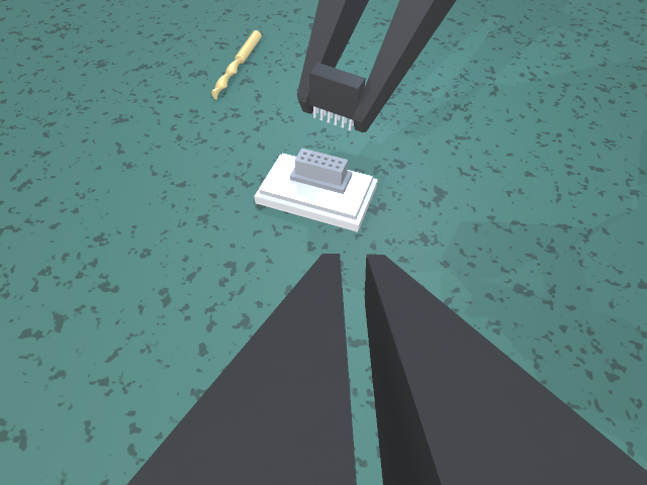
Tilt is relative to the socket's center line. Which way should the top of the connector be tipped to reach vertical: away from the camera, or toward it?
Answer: away

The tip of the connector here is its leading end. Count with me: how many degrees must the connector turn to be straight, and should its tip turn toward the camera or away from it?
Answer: 5 degrees, toward the camera.

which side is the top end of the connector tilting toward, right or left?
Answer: right

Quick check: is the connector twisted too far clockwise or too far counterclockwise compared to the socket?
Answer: clockwise

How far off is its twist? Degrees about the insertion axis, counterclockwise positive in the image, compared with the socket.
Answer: -4

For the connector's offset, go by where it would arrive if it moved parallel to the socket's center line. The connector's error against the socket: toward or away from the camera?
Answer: Away

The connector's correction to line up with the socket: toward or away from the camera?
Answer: Toward

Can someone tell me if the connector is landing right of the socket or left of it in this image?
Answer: It's landing right of it.
